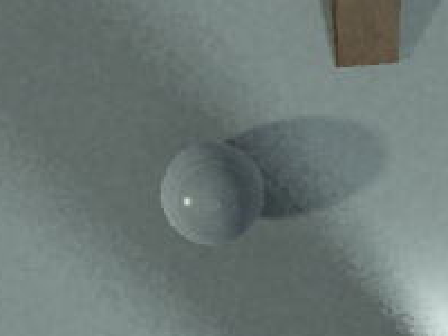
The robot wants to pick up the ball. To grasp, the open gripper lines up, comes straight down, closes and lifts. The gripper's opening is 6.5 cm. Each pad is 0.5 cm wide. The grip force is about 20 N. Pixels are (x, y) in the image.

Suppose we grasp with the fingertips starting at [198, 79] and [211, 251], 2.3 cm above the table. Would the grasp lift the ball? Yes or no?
Yes
